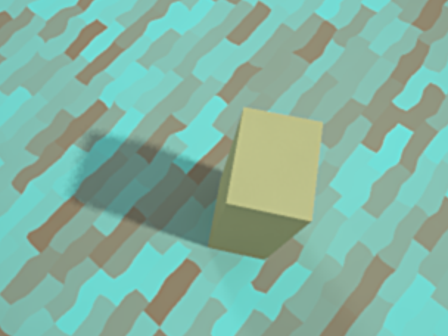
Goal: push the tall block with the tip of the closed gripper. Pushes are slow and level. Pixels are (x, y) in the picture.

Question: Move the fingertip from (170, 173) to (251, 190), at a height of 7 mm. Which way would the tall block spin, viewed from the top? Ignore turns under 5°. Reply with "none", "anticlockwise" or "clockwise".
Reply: clockwise
